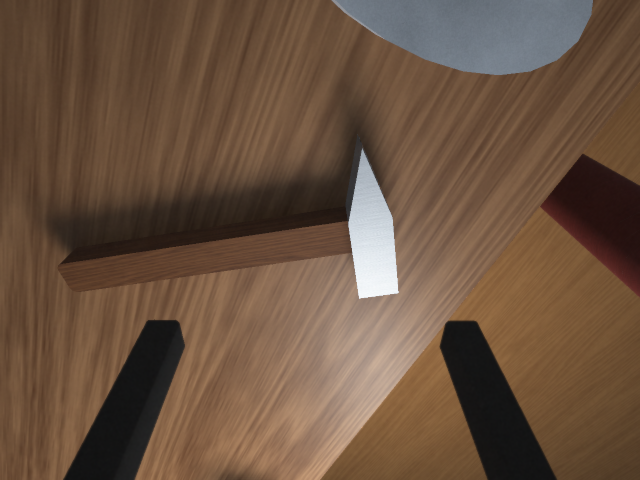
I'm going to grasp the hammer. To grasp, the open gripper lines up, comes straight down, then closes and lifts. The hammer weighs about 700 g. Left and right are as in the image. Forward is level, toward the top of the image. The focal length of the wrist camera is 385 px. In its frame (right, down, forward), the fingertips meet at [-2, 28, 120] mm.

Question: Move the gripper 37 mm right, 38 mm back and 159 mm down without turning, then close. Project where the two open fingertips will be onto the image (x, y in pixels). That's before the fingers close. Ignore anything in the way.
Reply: [309, 207] and [421, 208]

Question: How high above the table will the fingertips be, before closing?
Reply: 8 mm

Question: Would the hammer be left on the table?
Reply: No.
